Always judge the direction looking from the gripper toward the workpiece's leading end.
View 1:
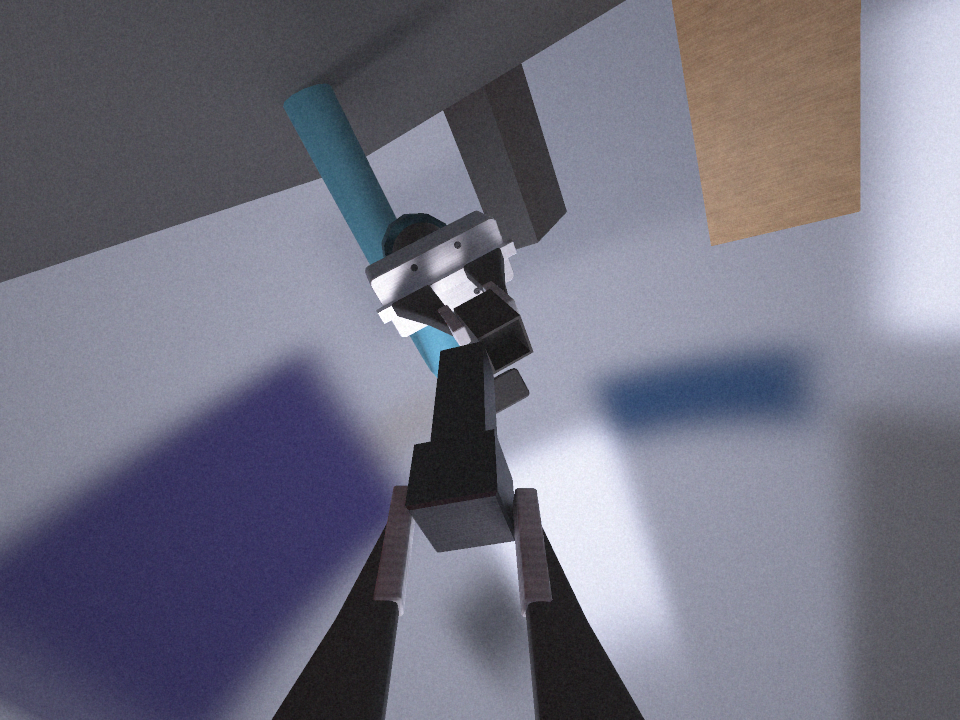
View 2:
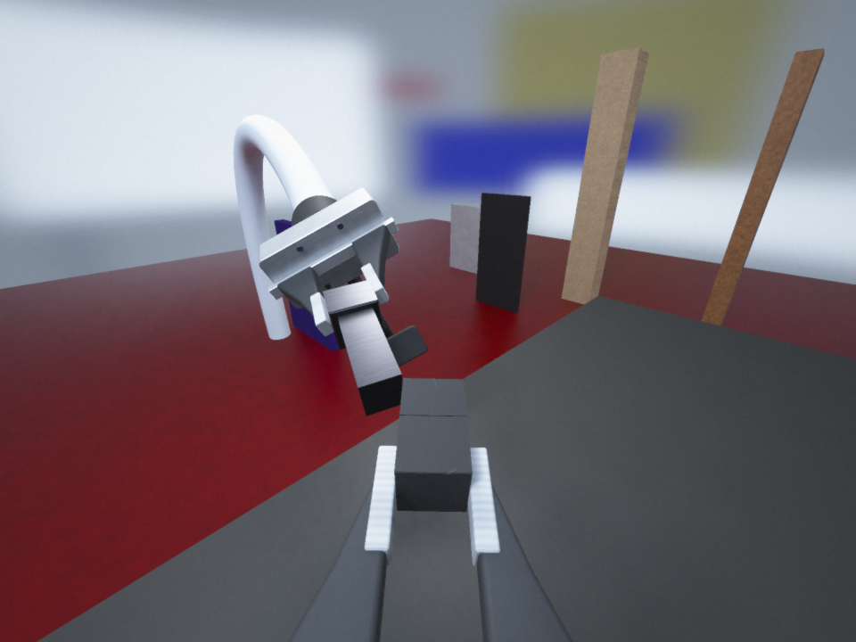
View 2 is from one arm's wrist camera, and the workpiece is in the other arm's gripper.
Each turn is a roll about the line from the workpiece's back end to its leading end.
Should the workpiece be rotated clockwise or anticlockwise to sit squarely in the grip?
Clockwise

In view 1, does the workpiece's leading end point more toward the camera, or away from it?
Away
